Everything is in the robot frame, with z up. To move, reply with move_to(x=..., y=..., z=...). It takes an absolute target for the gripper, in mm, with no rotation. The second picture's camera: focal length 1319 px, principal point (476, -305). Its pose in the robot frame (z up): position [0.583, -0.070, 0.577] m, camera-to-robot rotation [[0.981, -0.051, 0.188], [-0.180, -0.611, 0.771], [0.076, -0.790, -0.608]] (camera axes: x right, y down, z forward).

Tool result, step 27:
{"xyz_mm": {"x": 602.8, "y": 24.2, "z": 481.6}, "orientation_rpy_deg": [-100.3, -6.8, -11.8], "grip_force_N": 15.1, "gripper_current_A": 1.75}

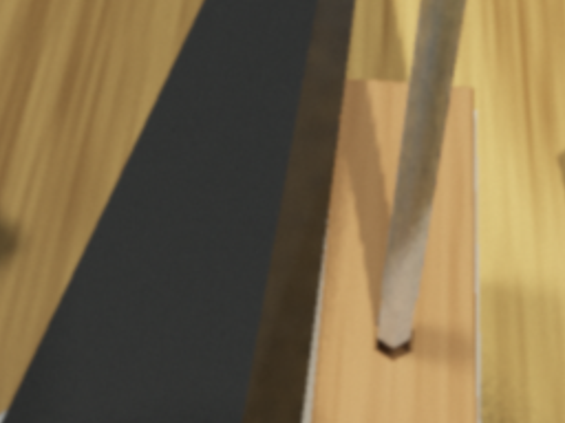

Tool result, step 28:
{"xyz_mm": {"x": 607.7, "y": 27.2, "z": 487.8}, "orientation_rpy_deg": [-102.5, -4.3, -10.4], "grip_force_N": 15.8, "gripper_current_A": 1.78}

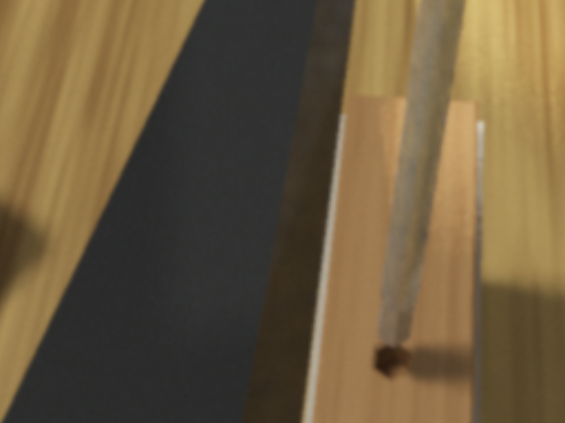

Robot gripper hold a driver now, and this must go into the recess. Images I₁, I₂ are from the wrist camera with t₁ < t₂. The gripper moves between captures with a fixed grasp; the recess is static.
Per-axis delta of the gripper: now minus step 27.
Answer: {"x": 4.9, "y": 3.0, "z": 6.2}
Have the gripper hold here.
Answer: move_to(x=607.7, y=27.2, z=487.8)
